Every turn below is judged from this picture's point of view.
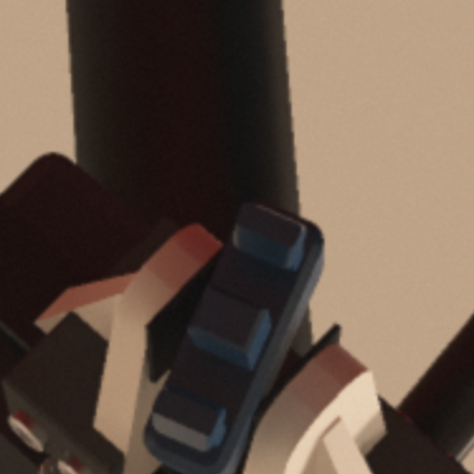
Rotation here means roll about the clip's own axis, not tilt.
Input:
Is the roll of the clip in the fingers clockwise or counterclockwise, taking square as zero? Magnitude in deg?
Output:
17.4 degrees counterclockwise
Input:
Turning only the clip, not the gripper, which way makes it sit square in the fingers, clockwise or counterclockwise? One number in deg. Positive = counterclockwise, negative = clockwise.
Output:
-17.4
